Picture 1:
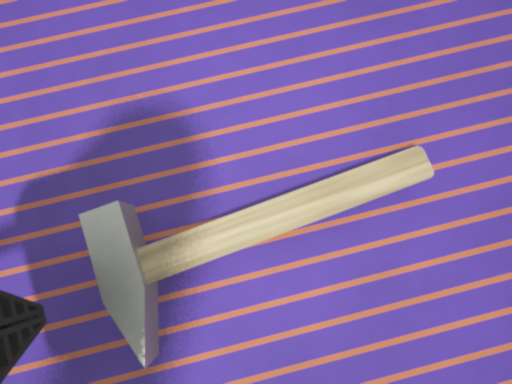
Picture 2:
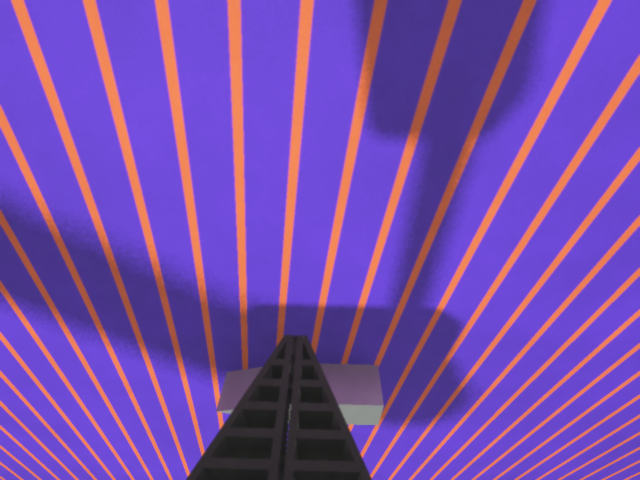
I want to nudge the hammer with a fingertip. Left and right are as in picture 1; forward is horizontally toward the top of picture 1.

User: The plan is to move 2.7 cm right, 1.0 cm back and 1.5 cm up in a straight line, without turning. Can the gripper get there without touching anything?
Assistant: Yes.
